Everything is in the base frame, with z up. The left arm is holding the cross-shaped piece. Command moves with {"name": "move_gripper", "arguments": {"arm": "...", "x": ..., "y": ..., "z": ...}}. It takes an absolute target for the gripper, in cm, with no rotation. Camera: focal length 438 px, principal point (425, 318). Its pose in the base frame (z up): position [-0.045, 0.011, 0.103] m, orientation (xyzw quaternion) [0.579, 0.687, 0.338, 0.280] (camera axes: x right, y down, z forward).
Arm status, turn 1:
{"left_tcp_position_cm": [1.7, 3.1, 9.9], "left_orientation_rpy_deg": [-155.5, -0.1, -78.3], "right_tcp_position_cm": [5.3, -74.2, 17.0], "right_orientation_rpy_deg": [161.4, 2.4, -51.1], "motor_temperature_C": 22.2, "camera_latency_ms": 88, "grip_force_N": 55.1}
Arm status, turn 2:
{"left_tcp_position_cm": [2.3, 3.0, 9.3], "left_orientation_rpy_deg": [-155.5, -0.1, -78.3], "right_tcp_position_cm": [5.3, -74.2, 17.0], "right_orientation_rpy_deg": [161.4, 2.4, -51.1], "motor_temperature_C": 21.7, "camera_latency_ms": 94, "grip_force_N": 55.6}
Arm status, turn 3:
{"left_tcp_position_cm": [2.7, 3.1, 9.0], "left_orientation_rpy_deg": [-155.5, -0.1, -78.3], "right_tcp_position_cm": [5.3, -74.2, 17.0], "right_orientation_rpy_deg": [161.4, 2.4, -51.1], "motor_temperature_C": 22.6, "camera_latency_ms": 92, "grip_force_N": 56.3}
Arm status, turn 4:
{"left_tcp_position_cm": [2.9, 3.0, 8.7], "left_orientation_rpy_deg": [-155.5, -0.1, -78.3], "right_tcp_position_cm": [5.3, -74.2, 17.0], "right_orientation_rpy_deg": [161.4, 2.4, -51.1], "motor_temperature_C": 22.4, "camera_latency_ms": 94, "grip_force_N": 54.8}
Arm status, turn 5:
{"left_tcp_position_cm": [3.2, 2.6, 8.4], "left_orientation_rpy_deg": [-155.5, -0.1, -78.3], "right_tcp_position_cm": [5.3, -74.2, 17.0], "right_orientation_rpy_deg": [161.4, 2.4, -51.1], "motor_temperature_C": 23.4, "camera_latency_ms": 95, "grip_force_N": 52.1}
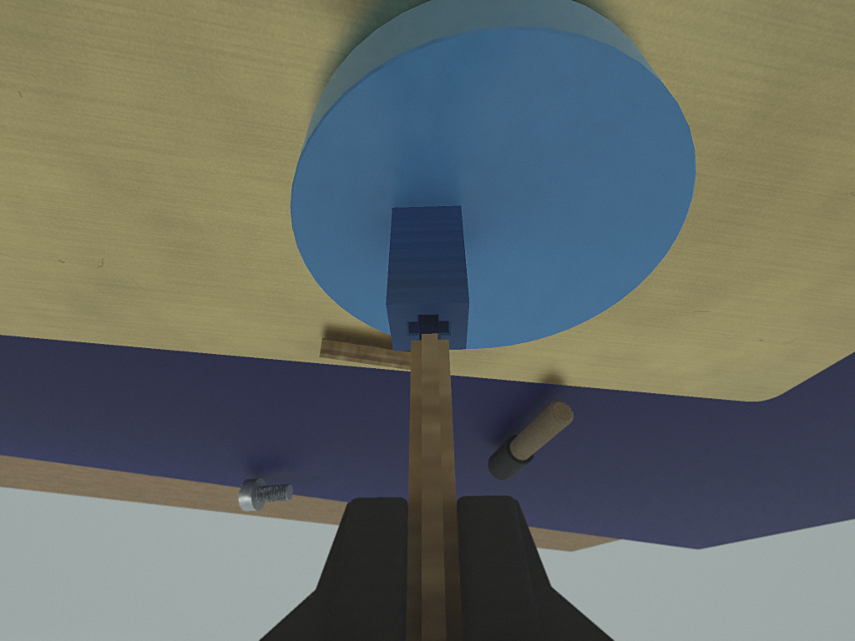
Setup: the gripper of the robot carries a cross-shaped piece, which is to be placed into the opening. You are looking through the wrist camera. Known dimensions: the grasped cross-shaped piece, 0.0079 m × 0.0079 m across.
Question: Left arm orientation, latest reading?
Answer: [-155.5, -0.1, -78.3]

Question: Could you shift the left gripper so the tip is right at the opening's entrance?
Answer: {"name": "move_gripper", "arguments": {"arm": "left", "x": 3.2, "y": 2.6, "z": 8.0}}
